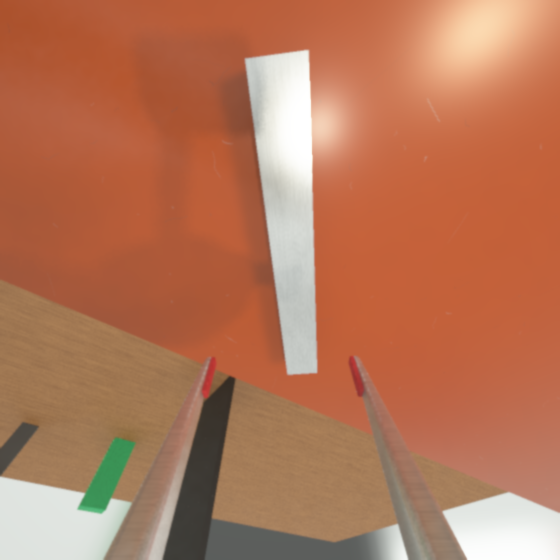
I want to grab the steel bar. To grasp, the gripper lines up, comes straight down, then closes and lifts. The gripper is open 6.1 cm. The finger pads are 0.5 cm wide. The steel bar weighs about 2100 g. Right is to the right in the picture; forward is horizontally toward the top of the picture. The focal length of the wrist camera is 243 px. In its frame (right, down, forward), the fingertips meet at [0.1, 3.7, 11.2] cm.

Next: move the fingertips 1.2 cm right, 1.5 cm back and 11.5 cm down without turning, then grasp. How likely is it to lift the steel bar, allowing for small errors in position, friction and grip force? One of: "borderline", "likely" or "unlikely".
borderline
